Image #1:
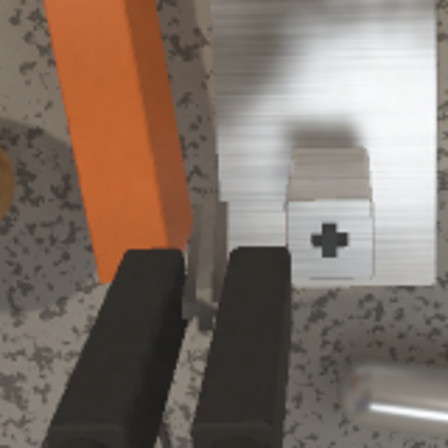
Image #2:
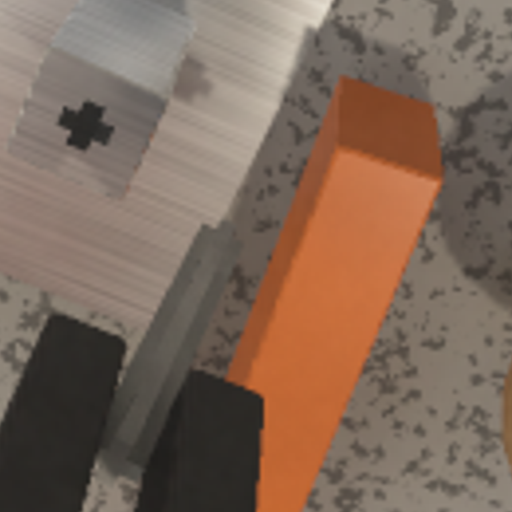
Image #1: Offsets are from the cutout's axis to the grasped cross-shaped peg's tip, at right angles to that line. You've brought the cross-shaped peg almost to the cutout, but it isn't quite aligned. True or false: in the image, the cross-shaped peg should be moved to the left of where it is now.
False
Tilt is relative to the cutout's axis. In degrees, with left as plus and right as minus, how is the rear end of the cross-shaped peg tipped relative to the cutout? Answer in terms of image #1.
-6°
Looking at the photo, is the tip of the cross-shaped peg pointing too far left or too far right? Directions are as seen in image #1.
It's pointing too far left.
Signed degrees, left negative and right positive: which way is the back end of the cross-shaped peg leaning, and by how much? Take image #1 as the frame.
+6°
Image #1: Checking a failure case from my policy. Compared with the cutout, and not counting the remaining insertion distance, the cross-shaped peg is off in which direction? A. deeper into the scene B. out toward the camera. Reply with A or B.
B
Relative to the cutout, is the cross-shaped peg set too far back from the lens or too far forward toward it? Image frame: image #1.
Too far forward toward the lens, 3.1 mm.
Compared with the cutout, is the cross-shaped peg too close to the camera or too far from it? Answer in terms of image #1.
Too close
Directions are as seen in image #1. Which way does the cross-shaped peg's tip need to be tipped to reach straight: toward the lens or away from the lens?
Toward the lens, by 6°.
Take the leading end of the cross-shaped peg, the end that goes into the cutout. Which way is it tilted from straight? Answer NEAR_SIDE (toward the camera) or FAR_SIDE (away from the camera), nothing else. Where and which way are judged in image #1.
FAR_SIDE
